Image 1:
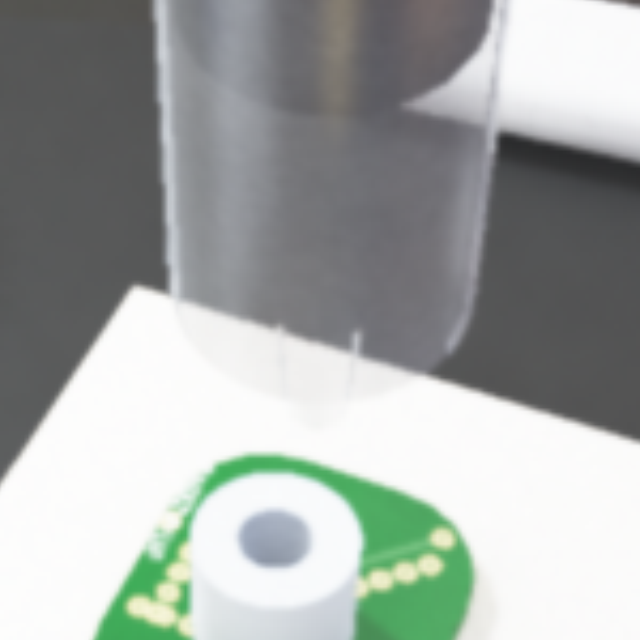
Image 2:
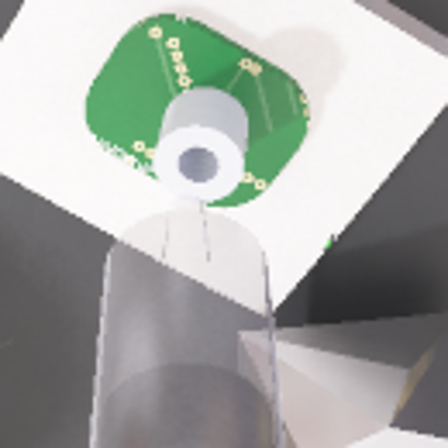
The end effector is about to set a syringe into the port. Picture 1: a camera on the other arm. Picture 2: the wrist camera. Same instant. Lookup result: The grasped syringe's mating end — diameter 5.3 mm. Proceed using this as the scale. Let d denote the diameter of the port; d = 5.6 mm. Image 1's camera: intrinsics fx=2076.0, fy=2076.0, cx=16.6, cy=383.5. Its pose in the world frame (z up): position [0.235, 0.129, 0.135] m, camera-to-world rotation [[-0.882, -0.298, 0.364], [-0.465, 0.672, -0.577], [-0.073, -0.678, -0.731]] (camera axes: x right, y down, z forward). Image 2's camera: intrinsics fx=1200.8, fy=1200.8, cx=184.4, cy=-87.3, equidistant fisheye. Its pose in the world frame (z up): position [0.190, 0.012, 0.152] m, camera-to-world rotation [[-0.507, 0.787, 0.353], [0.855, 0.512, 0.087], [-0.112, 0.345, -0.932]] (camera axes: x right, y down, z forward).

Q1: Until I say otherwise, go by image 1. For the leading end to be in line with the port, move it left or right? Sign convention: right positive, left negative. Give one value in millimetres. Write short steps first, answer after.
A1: Leading end at (316, 403), port at (275, 538)
Gap along the axis ≈ 13.7 mm
Pushed straight in, it lands at (310, 535)
Its miss has a component of 34.5 px right
Scale that way ≈ 14.43 px/mm
Offset = 34.5 / 14.43 = 2.4 mm
Answer: -2.4
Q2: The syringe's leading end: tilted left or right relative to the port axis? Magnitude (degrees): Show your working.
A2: Leading end at (316, 403)
30 mm back along its center line: (329, 77)
If it were straight, that would be at (334, 34)
The difference has a component of 3.6 px left
At about 18.72 px/mm, that's 3.6 / 18.72 = 0.2 mm
Its rear end leans asin(0.2 / 30) = 0° that way
Answer: 0°
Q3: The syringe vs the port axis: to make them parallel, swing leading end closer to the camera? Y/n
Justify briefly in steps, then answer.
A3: If it were straight, the syringe would be seen about 42° from end-on
It's seen about 36° from end-on
Its rear end leans 42 - 36 = 6° closer to the camera, so its leading end points farther from the camera
Answer: Yes
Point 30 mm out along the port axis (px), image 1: (284, 223)
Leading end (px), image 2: (186, 208)
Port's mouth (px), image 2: (198, 165)
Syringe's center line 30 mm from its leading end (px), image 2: (187, 383)
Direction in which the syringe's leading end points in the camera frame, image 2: [0.00, -0.37, 0.93]
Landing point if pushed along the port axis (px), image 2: (198, 149)
